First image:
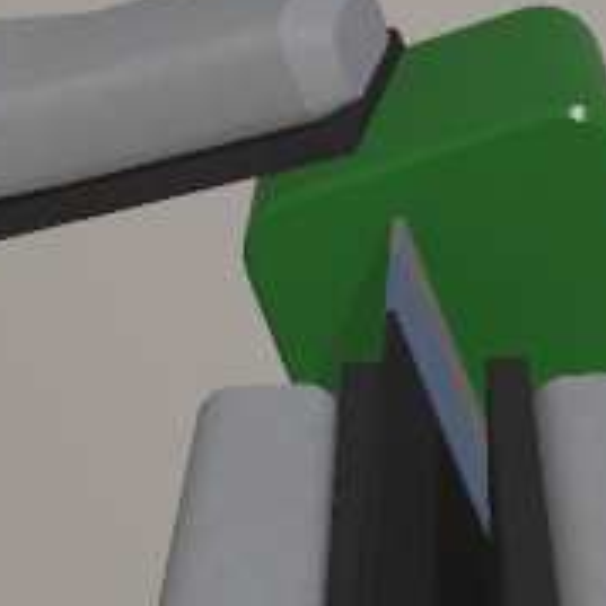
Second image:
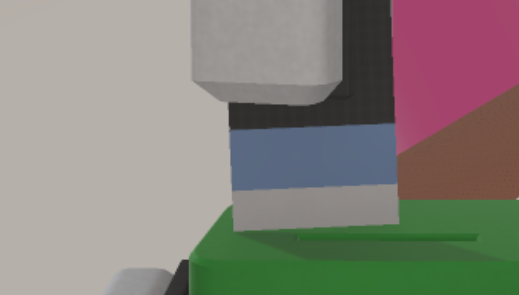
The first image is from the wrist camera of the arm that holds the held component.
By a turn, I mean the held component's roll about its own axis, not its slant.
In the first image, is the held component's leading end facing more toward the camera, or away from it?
away

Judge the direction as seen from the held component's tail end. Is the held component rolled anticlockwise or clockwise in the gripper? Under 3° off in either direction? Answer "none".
anticlockwise

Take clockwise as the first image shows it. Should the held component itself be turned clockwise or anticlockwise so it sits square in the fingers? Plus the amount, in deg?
19° clockwise
